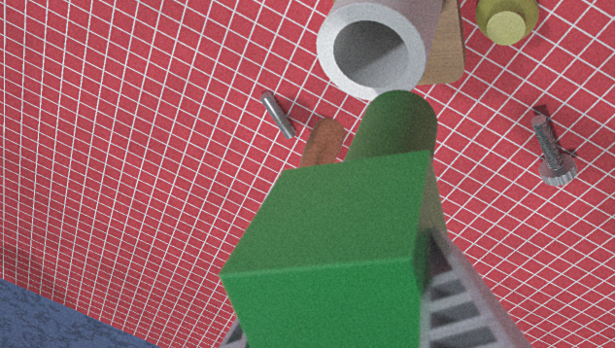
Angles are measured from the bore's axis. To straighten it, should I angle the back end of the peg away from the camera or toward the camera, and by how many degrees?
Away from the camera, 14 degrees

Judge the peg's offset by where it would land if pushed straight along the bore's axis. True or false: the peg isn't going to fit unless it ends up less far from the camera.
True

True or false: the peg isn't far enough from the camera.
False

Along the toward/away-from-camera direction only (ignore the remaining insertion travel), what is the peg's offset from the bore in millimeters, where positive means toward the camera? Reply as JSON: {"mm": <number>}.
{"mm": -10.6}

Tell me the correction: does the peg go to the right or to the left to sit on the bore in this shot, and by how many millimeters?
To the left, 19.2 millimeters

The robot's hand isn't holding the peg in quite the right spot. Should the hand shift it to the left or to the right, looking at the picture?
It should shift it to the left.

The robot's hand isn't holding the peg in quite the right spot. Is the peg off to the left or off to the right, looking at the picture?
It's off to the right.
